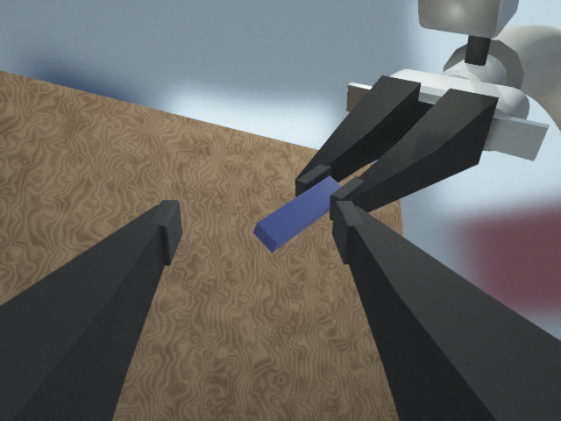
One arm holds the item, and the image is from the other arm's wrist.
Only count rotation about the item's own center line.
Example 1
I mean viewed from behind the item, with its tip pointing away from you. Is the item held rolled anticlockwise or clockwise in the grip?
anticlockwise

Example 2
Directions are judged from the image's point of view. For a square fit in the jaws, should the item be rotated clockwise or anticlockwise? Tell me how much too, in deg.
anticlockwise, 26°

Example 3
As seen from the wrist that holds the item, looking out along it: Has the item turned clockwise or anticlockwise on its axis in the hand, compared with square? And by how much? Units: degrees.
anticlockwise, 26°

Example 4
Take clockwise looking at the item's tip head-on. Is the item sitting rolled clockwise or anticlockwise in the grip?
clockwise
